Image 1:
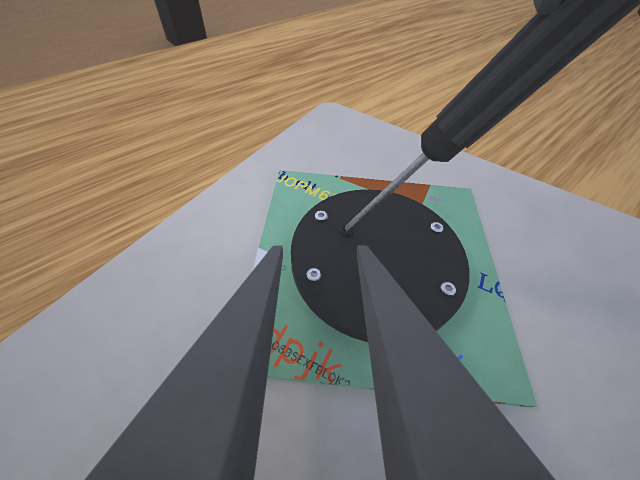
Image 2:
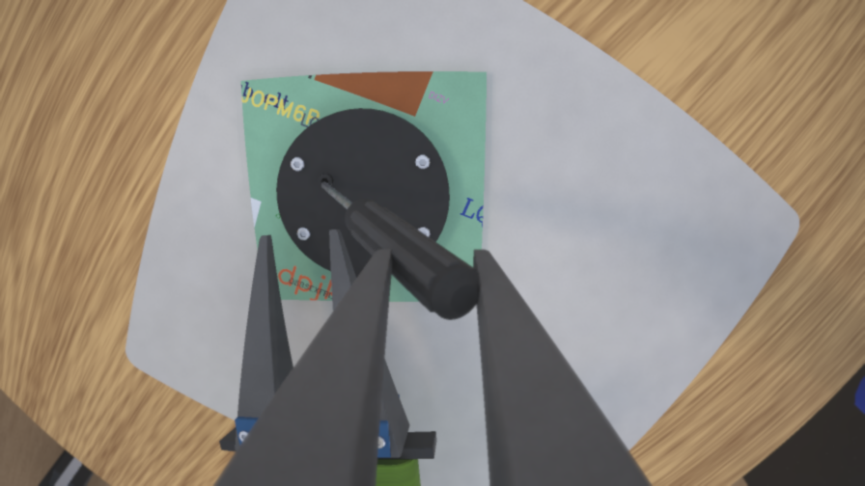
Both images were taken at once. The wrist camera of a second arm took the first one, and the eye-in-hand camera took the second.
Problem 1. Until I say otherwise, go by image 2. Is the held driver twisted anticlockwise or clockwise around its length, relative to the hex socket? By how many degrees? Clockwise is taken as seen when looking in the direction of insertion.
Can't tell exactly from this view: probably between 9° anticlockwise and 43° anticlockwise. A closer look or another angle would help.
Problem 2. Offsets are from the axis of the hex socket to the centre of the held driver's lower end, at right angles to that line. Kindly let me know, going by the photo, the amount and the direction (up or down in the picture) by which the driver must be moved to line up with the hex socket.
Up, 1.3 mm
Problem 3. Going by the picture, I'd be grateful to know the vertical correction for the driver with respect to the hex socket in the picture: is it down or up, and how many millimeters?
Up, 1.3 mm
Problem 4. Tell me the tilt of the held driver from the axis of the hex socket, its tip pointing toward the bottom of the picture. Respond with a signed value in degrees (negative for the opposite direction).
0
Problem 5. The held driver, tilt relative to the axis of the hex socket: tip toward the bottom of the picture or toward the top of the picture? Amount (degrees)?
0°
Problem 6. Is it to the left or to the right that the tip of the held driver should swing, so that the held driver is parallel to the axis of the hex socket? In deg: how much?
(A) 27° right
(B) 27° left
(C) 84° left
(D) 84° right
A
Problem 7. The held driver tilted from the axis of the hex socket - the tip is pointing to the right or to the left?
left
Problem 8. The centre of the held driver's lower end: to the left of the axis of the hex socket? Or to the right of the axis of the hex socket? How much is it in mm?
0.0 mm
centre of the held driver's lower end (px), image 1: x=347, y=229
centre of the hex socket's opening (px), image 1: x=346, y=228
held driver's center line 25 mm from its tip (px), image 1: x=381, y=197
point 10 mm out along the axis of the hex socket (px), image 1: x=349, y=214
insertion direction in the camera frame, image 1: [-0.04, 0.60, 0.80]
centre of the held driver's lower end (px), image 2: x=324, y=184
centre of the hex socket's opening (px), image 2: x=324, y=181
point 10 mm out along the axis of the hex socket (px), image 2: x=319, y=187
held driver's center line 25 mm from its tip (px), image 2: x=339, y=197
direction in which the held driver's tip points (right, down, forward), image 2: [-0.46, -0.31, 0.83]
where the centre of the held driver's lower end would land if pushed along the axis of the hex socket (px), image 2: x=324, y=184
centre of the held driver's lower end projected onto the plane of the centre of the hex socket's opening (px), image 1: x=346, y=230
